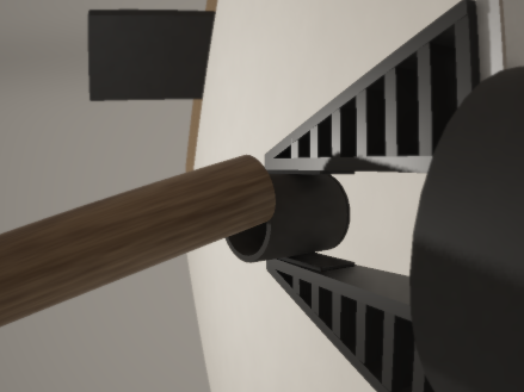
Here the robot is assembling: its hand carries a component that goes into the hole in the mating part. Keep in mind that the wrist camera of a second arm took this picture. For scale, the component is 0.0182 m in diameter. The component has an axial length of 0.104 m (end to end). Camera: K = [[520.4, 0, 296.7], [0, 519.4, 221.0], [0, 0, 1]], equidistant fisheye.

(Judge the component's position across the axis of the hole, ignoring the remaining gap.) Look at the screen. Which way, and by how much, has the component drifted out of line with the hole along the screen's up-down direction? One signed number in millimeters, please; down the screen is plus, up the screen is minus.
-7.9 mm
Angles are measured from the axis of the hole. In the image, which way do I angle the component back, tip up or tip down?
Tip down
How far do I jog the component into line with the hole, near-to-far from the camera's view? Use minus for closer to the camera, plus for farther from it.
+9.0 mm
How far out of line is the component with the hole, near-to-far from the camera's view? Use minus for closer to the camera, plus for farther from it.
-9.0 mm
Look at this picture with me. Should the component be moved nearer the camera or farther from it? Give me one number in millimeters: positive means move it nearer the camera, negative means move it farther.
-9.0 mm
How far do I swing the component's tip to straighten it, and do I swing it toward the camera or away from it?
5°, away from the camera
